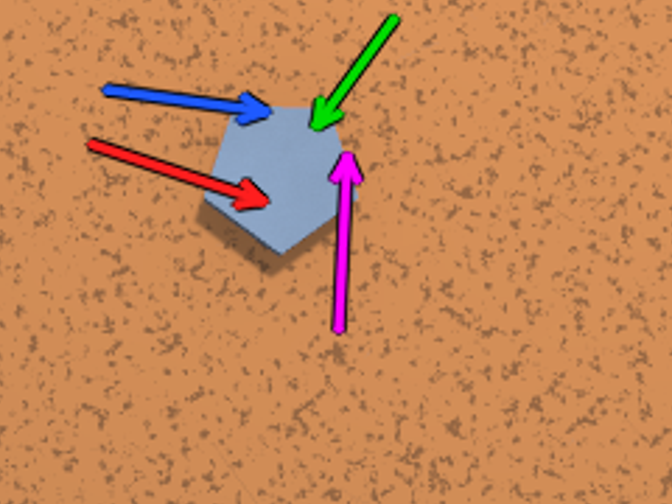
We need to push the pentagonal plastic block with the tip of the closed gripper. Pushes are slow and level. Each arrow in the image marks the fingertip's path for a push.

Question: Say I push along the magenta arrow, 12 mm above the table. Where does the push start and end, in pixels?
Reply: From [338, 329] to [347, 157]

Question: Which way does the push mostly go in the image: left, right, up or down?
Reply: up

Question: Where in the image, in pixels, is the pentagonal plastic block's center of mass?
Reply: [280, 175]

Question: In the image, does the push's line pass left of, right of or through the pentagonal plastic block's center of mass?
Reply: Right of it

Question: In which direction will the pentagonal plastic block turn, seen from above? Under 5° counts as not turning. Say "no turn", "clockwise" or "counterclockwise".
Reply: counterclockwise
